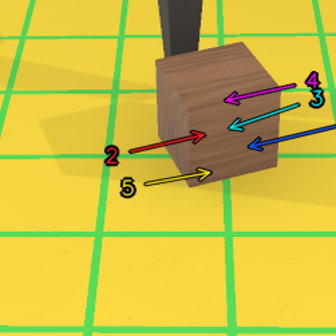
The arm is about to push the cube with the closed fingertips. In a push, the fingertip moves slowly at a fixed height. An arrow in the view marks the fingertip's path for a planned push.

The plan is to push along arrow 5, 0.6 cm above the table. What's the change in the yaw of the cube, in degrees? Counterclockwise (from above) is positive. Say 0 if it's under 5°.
23
